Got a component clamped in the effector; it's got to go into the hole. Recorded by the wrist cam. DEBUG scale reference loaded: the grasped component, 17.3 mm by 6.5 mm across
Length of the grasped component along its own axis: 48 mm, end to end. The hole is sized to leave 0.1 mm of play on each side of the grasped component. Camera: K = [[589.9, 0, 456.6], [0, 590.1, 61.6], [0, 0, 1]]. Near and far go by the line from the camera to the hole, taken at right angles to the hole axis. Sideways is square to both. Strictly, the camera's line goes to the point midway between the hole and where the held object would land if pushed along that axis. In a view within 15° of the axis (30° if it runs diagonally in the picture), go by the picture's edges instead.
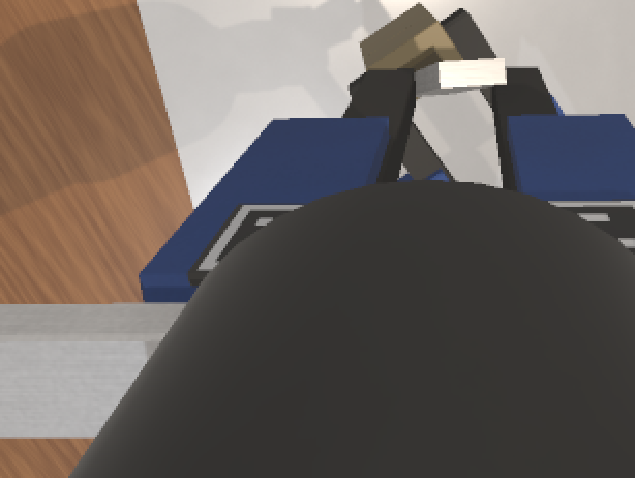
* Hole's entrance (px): (417, 67)
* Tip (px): (428, 86)
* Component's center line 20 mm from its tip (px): (443, 81)
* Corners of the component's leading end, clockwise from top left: (401, 78), (452, 74), (454, 94), (403, 98)
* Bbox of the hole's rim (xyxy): [392, 46, 442, 88]
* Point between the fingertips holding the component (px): (453, 84)
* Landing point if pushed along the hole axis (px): (417, 67)
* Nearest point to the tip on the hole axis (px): (428, 86)
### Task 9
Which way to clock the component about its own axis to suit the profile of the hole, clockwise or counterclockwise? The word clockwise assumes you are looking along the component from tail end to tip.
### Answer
Counterclockwise
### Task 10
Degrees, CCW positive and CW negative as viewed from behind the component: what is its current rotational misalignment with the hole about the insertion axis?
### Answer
-32°
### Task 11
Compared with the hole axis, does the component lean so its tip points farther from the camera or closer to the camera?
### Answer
Farther
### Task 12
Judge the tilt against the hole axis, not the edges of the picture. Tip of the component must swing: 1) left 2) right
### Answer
2
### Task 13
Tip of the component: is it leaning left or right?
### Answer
Left.
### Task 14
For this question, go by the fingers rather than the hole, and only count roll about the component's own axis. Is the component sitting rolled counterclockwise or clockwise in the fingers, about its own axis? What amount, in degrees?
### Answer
4 deg counterclockwise
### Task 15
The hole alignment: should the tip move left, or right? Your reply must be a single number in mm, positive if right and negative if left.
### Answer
0
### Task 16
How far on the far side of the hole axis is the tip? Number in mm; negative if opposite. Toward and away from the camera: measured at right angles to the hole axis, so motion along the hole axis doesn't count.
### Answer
0
